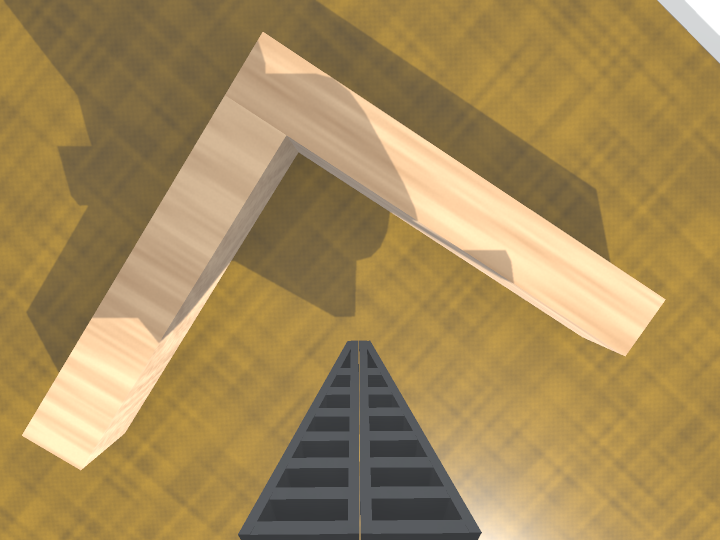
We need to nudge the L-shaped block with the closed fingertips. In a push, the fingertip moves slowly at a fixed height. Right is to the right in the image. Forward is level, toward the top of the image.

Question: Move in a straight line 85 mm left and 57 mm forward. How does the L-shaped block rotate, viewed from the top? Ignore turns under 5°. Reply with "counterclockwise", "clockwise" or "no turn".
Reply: clockwise

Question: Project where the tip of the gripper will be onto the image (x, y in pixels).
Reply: (104, 187)

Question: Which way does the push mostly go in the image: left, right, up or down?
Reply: left

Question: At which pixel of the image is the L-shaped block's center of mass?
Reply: (315, 240)

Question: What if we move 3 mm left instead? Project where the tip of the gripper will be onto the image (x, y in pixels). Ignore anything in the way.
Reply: (350, 353)

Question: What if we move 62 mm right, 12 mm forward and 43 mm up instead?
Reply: (616, 355)

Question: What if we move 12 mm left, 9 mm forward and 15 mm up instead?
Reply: (319, 339)

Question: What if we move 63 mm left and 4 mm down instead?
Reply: (182, 350)
